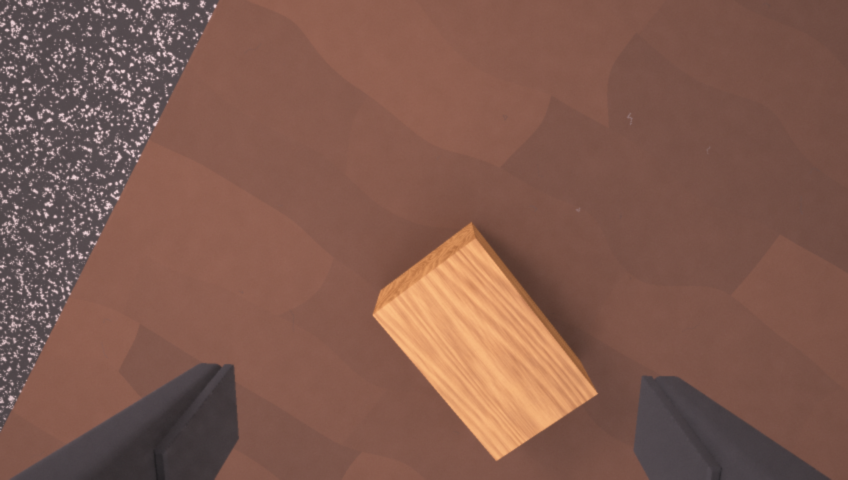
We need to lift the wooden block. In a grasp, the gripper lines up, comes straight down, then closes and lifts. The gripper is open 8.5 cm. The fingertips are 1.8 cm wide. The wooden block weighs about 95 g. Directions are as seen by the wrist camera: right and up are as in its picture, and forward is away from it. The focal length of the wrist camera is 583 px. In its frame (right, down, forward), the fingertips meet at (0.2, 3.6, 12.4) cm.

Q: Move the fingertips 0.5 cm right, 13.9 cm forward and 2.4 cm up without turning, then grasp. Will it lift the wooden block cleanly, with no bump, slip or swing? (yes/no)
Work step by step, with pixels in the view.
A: Open fingertips: (345, 262) and (534, 267)
Their height above the table: 1.3 cm
Way in: clear.
The fingers overlap it by 2.0 cm from their tips.
They meet a corner or a slope.
That's too steep for friction to hold.
Answer: no

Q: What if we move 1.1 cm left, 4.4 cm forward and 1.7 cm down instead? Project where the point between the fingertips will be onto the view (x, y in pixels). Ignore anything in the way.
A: (394, 423)

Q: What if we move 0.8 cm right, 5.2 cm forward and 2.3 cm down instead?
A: (458, 433)

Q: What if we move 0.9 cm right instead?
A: (478, 407)

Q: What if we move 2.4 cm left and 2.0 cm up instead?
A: (321, 314)

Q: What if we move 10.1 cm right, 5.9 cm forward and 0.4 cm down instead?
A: (753, 366)

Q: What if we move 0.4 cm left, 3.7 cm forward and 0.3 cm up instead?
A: (416, 359)

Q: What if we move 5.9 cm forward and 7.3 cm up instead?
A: (431, 120)
